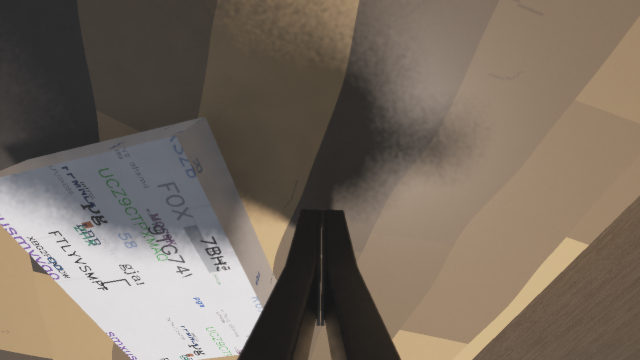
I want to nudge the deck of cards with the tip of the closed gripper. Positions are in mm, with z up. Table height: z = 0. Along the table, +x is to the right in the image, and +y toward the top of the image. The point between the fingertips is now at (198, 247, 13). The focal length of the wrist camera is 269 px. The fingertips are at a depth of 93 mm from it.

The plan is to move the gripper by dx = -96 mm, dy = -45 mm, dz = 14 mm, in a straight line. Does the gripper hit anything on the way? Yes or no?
Yes

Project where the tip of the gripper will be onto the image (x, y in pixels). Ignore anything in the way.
(70, 348)
